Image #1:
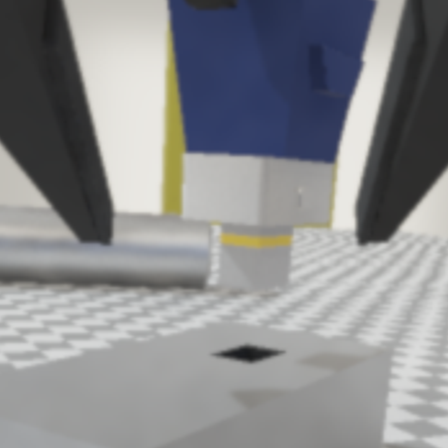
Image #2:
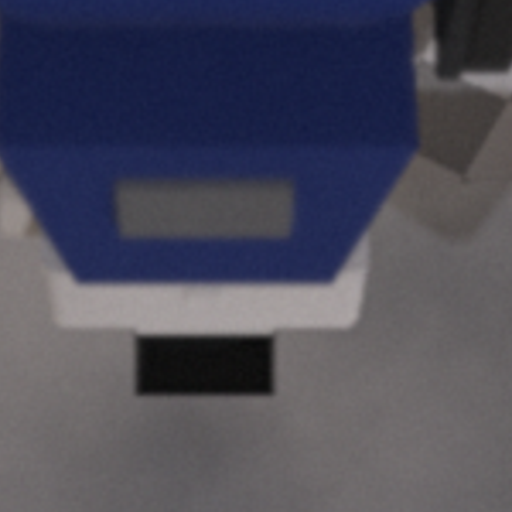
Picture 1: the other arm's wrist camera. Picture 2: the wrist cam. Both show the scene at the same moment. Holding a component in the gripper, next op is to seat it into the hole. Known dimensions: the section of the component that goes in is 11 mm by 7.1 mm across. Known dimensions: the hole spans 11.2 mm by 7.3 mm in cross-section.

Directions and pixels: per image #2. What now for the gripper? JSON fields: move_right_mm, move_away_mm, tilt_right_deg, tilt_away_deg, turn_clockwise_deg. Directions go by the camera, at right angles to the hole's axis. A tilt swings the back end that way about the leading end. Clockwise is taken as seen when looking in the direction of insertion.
{"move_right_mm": 0.0, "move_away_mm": 0.0, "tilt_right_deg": 0, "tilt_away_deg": 0, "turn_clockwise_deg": 0}
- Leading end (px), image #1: (253, 286)
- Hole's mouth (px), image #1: (249, 353)
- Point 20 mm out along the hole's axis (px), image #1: (257, 232)
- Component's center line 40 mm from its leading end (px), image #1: (272, 20)
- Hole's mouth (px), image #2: (204, 351)
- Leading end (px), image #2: (204, 297)
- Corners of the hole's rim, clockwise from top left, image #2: (141, 313), (268, 313), (269, 390), (140, 390)
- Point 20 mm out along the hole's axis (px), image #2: (204, 249)
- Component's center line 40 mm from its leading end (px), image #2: (204, 16)
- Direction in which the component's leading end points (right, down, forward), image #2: [0.00, 0.35, 0.94]
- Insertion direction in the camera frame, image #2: [0.00, 0.35, 0.94]
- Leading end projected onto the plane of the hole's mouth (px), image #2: (204, 351)
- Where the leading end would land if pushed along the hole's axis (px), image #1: (249, 353)
